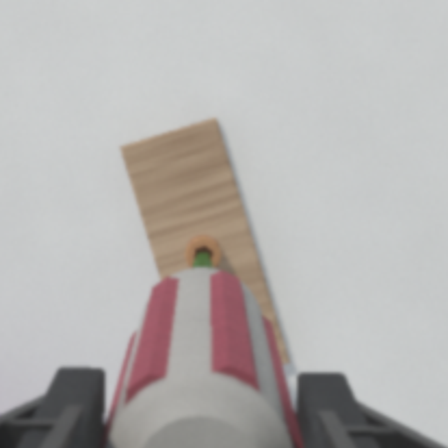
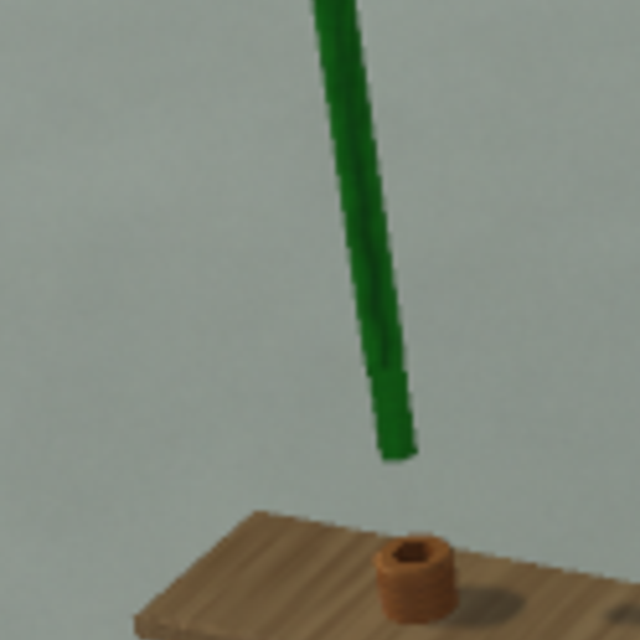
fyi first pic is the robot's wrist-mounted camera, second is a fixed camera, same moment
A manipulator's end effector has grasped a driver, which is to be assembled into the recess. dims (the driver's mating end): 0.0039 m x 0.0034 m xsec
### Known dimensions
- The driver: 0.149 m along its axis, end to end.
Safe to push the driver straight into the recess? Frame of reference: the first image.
No. Roll the driver 18.0° counterclockwise, as seen from its rear end. Then push it straight in.
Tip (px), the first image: (203, 261)
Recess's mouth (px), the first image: (203, 255)
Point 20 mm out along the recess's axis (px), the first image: (203, 269)
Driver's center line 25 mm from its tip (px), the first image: (202, 280)
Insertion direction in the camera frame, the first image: [0.01, -0.10, 1.00]
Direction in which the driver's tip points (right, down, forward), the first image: [0.01, -0.10, 1.00]
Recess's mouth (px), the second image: (413, 552)
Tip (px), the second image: (398, 454)
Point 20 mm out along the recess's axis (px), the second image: (386, 364)
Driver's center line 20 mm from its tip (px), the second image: (371, 262)
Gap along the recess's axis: 1.0 cm
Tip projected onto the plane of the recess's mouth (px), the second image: (412, 552)
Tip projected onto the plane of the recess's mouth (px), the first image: (203, 254)
